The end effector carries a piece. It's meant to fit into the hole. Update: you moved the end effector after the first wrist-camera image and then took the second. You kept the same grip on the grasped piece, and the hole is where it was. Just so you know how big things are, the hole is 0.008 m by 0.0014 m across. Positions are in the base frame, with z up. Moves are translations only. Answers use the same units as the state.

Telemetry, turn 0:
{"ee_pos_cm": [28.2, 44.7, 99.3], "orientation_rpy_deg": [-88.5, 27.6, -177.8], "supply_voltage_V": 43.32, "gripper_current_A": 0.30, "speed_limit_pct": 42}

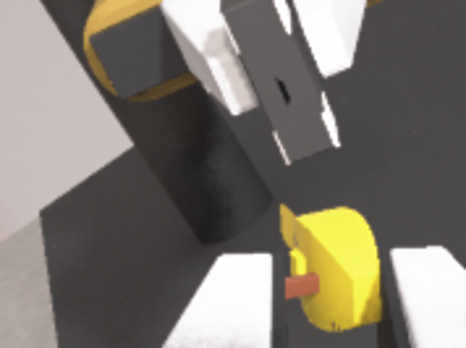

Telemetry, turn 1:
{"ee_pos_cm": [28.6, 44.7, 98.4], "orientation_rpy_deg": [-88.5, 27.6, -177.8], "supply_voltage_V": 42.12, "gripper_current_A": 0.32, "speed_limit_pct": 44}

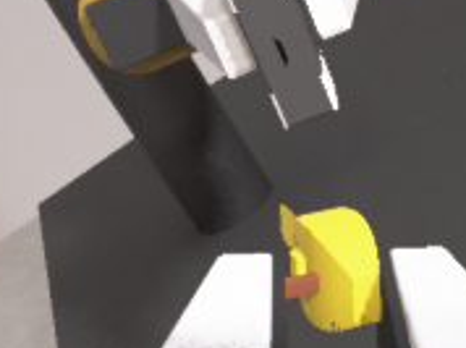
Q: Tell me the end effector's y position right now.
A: 44.7
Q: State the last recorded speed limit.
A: 44%
